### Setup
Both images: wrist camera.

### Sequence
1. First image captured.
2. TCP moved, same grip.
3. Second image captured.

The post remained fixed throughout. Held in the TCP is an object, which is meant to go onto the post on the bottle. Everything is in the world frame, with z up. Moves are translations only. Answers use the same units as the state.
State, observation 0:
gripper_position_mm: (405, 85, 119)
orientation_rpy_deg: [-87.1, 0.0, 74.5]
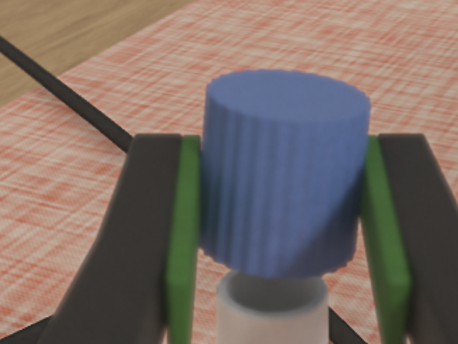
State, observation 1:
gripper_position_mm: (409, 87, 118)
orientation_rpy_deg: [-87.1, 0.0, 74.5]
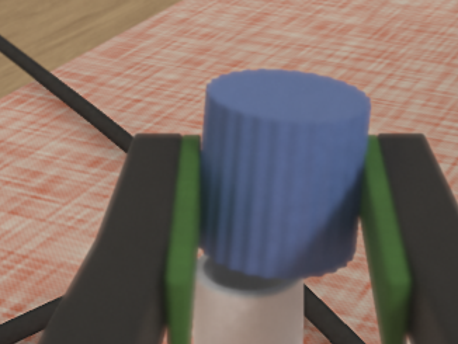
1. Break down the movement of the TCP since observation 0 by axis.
(4, 2, -1)
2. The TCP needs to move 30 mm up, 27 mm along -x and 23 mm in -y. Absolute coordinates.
(382, 64, 148)
